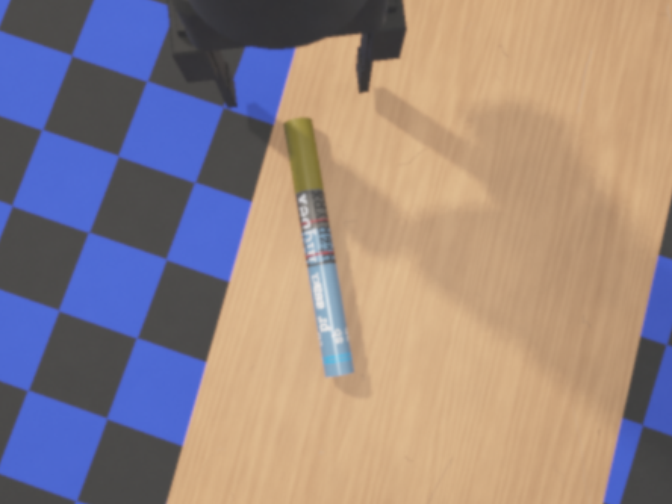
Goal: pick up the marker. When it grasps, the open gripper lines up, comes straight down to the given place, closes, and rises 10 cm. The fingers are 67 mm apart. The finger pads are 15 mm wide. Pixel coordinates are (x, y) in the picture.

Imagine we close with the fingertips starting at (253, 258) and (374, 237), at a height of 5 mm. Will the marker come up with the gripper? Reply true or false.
true
